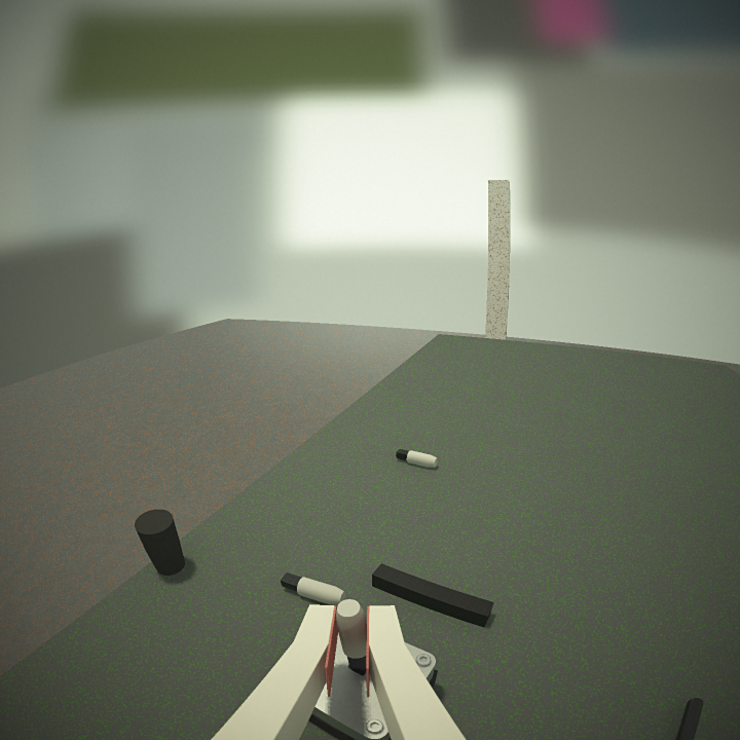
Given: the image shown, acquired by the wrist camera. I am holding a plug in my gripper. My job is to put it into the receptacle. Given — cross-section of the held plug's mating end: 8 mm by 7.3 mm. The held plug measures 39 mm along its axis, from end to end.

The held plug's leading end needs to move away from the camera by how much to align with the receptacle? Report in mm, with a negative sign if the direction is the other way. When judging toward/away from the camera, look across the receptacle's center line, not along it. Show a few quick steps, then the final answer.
Tip at [359, 662], receptacle at [359, 665]
Gap along the axis ≈ 3.2 mm
Pushed straight in, it lands at [360, 665]
Its miss has a component of 0.1 px away from the camera
Scale that way ≈ 1.83 px/mm
Offset = 0.1 / 1.83 = 0.1 mm
Final answer: -0.1
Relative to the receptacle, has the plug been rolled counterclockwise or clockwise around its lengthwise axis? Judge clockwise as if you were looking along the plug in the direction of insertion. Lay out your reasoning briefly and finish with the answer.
Across its tip, its midline runs from [350, 662] to [369, 661]
Matched to the receptacle, that would run from [352, 658] to [367, 665]
So it's rolled about 33° counterclockwise
Final answer: Counterclockwise
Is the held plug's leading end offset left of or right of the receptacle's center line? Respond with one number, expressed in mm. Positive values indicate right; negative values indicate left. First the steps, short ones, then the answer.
Tip at [359, 662], receptacle at [359, 665]
Gap along the axis ≈ 3.2 mm
Pushed straight in, it lands at [360, 665]
Its miss has a component of 0.1 px right
Scale that way ≈ 2.31 px/mm
Offset = 0.1 / 2.31 = 0.0 mm
Final answer: 0.0
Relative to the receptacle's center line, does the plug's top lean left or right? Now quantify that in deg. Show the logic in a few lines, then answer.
Tip at [359, 662]
30 mm back along its center line: [351, 622]
If it were straight, that would be at [357, 625]
The difference has a component of 5.7 px left
At about 2.64 px/mm, that's 5.7 / 2.64 = 2.2 mm
Its top leans asin(2.2 / 30) = 4° that way, so its tip points right
Final answer: Left, 4°
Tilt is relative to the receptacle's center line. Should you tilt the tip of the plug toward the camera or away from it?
away
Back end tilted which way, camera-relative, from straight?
Away from the camera.
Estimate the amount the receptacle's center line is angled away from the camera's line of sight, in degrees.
29°
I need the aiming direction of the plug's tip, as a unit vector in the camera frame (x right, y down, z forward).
[0.09, 0.97, 0.25]
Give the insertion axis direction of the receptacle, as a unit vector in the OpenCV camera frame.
[0.01, 0.96, 0.29]
